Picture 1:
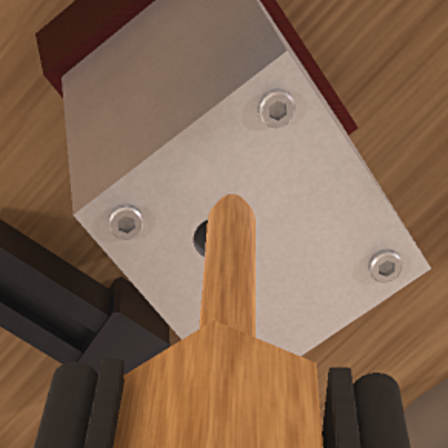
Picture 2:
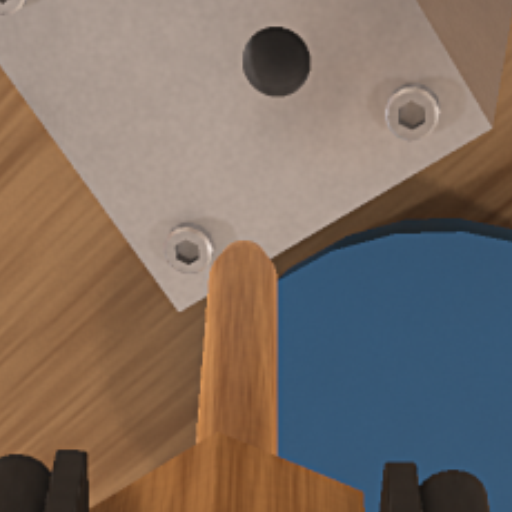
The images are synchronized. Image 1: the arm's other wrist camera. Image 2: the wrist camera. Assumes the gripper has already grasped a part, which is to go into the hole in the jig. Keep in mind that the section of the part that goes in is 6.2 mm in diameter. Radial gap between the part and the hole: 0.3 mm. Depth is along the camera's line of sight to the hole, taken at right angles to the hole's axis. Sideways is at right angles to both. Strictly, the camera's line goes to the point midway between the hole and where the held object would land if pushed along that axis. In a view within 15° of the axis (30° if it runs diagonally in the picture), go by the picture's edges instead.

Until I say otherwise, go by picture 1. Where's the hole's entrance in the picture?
(215, 238)
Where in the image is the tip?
(232, 209)
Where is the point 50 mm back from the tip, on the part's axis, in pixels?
(223, 420)
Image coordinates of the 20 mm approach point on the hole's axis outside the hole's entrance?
(234, 301)
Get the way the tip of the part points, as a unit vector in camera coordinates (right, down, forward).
[0.05, -0.61, 0.79]
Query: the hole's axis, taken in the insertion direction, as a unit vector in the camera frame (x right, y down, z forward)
[-0.11, -0.61, 0.78]
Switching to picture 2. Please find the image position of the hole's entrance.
(276, 62)
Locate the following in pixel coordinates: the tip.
(243, 261)
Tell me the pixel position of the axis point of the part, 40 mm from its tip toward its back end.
(234, 494)
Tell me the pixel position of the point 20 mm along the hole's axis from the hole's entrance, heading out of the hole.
(238, 137)
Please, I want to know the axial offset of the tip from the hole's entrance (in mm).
18 mm
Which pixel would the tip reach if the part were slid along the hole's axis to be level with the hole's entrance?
(275, 187)
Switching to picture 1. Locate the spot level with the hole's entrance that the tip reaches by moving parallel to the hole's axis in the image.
(214, 158)
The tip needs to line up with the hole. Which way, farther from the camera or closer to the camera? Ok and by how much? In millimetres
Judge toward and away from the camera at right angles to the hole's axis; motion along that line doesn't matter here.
farther, 12 mm
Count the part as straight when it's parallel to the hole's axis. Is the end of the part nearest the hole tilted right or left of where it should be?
right
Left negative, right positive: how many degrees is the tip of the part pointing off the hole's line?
9°
